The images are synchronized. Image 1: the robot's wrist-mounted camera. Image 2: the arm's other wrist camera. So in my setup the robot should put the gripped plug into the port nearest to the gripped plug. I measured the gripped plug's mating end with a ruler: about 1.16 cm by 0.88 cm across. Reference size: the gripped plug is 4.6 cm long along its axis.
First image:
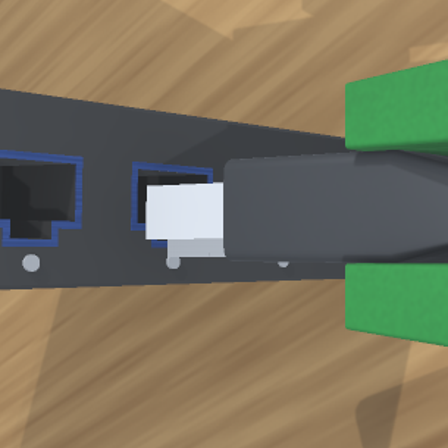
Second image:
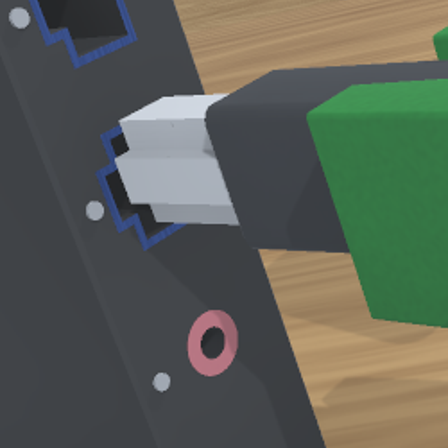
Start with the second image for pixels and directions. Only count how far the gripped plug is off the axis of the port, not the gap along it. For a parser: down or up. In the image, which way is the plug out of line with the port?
up

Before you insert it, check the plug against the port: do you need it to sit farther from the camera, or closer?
Farther

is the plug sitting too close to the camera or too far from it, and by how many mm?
too close to the camera, 3.3 mm

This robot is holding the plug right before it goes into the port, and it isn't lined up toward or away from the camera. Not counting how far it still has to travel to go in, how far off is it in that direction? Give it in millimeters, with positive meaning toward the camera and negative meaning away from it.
+3.3 mm
